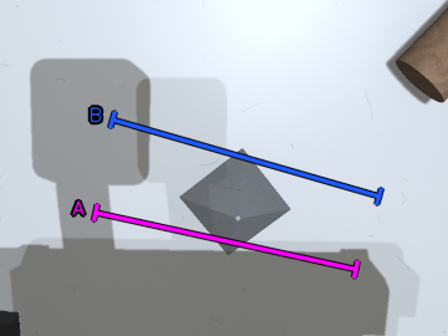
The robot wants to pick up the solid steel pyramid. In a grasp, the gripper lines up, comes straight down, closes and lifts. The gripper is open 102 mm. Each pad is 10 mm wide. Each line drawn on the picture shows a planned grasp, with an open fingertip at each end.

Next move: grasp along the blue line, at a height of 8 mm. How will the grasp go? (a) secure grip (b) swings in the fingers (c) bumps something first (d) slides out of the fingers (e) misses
e
